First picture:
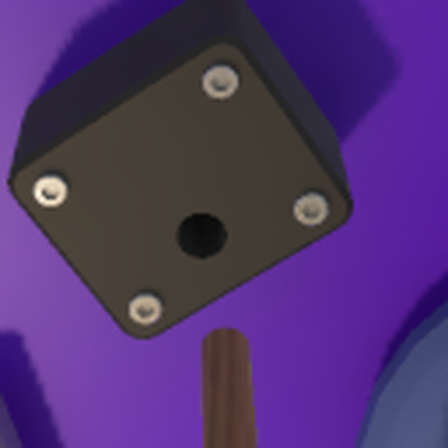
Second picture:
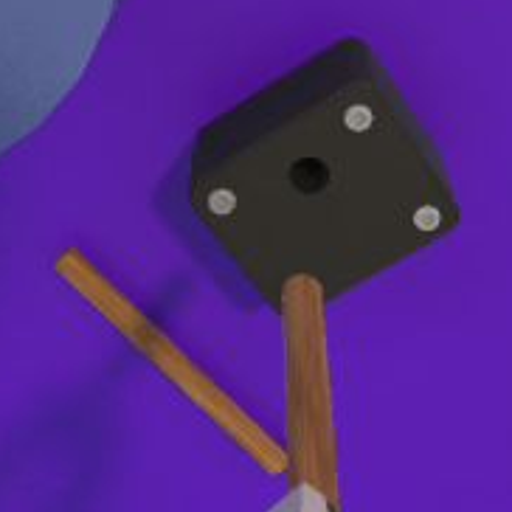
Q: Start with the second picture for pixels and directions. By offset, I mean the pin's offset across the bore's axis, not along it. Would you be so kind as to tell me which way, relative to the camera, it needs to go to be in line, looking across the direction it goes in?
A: Toward the camera
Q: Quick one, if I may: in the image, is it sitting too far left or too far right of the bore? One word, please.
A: left
